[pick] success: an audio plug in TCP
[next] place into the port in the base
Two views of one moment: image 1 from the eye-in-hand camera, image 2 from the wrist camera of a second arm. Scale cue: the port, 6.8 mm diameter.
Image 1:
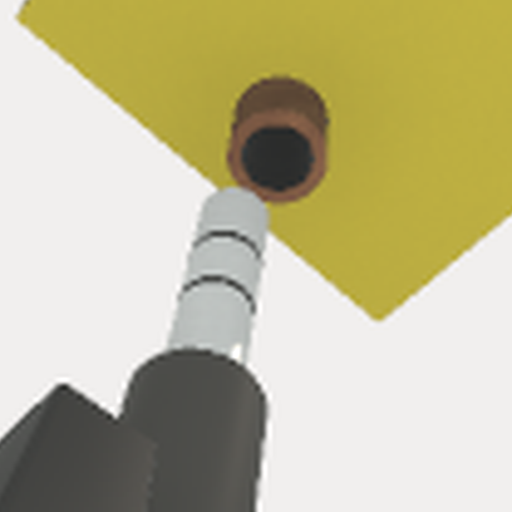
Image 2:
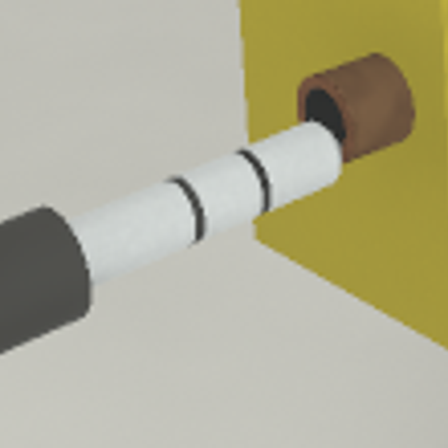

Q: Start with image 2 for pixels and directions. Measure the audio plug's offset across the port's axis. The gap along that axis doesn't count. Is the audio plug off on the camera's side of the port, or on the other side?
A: the camera's side
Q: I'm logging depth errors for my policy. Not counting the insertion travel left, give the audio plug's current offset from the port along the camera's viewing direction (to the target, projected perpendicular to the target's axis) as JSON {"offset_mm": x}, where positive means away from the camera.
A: {"offset_mm": -5}
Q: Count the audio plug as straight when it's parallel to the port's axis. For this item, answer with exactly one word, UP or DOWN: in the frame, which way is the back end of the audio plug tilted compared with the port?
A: DOWN
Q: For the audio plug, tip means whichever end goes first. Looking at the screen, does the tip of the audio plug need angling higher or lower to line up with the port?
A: Lower
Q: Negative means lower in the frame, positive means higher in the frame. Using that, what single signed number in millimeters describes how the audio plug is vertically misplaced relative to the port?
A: -3 mm
